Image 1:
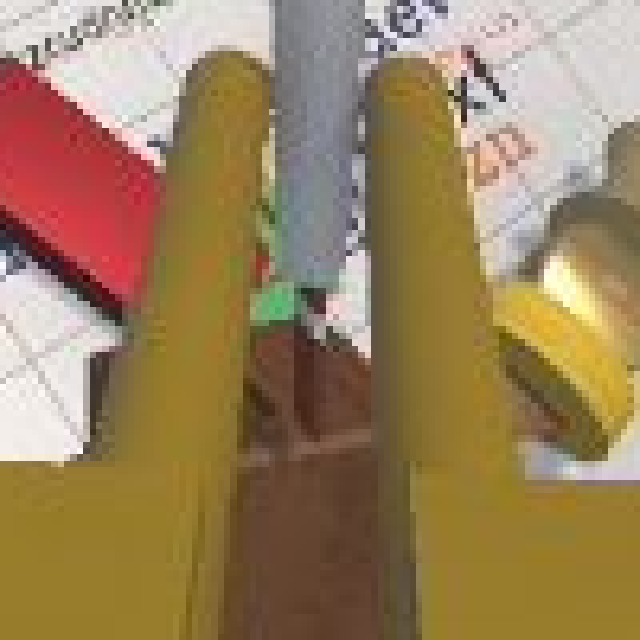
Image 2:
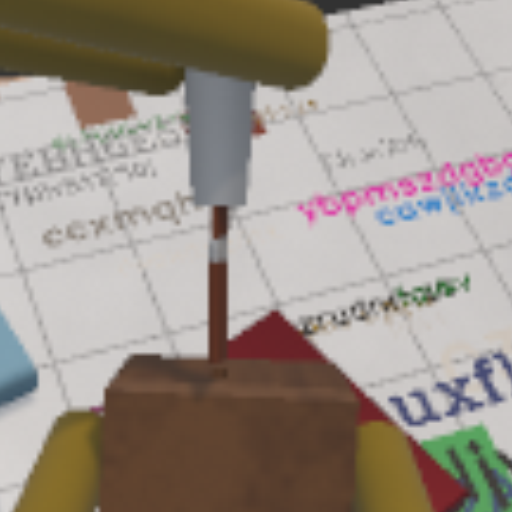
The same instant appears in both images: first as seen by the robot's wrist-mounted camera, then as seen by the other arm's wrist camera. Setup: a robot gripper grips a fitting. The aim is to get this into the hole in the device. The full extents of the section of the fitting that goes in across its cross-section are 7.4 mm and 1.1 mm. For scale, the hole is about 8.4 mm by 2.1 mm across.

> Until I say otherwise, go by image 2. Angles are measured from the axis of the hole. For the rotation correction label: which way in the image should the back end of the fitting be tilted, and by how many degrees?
Right, 2°

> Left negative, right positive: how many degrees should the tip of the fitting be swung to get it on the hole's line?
-2°

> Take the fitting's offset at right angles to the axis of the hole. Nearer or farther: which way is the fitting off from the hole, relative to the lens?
Nearer

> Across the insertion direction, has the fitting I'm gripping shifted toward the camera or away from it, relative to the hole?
It has shifted toward the camera.
